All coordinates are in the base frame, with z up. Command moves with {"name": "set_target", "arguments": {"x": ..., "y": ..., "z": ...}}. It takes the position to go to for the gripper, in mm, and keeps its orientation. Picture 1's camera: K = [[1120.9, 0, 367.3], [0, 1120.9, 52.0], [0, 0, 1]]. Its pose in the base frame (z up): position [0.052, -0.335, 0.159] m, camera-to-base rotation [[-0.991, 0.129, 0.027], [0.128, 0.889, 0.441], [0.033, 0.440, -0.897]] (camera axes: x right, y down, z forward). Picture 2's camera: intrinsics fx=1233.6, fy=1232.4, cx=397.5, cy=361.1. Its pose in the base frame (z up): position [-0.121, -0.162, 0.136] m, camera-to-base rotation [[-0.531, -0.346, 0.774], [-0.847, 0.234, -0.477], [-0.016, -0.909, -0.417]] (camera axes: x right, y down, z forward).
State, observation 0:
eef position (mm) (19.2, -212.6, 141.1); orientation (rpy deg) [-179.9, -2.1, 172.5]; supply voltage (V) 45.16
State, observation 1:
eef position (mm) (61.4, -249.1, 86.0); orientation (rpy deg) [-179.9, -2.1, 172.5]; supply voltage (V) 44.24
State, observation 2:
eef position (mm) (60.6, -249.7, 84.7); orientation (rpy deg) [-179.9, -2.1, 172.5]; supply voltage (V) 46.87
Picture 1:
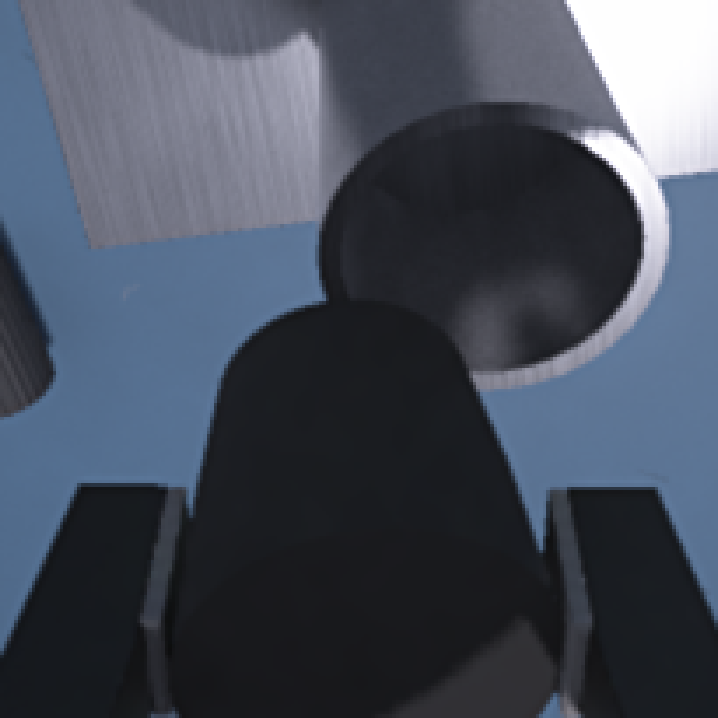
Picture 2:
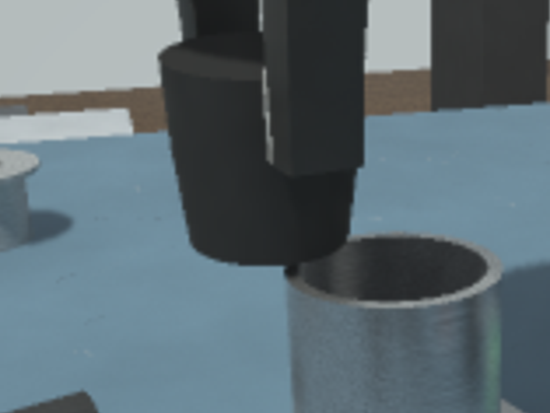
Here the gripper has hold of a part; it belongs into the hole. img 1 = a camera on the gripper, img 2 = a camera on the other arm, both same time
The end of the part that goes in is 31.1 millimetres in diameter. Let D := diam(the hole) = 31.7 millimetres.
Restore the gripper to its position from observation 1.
{"name": "set_target", "arguments": {"x": 61.4, "y": -249.1, "z": 86.0}}

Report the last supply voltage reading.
46.87 V
